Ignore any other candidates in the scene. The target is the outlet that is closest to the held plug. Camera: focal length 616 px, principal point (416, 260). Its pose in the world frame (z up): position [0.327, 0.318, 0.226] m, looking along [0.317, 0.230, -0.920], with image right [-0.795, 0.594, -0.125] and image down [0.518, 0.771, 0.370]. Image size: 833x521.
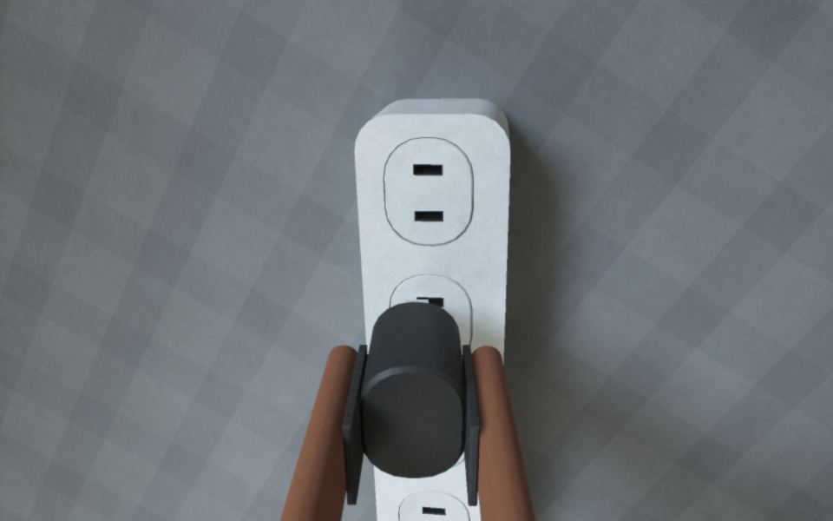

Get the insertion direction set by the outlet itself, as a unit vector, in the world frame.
[0.00, 0.00, -1.00]
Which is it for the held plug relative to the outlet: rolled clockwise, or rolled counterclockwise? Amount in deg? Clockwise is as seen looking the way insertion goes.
1° clockwise
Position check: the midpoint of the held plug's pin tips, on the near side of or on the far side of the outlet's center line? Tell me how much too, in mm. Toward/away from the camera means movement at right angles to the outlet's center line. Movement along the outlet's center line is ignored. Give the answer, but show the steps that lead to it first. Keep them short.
Tip at (417, 321), outlet at (430, 321)
Gap along the axis ≈ 2.2 mm
Pushed straight in, it lands at (418, 318)
Its miss has a component of 0.8 px to the near side
Scale that way ≈ 3.07 px/mm
Offset = 0.8 / 3.07 = 0.3 mm
So: 0.3 mm to the near side
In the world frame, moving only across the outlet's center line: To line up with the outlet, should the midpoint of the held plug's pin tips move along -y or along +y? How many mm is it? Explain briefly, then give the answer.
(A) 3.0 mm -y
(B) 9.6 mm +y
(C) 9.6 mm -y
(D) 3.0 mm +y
Move right ≈ 3.7 mm, along [-0.66, 0.75, 0.00]
Move to the far side ≈ 0.3 mm, along [0.75, 0.66, 0.00]
y: 3.7 × 0.75 + 0.3 × 0.66 = 3.0 mm
So: D
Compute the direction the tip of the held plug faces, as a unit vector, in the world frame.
[0.08, -0.06, -0.99]
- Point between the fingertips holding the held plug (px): (415, 379)
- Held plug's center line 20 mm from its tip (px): (415, 358)
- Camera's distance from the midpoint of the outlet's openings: 17.9 cm
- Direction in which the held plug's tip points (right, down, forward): [0.02, -0.38, 0.93]
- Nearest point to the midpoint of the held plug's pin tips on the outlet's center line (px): (429, 325)
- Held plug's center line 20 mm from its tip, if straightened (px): (407, 357)
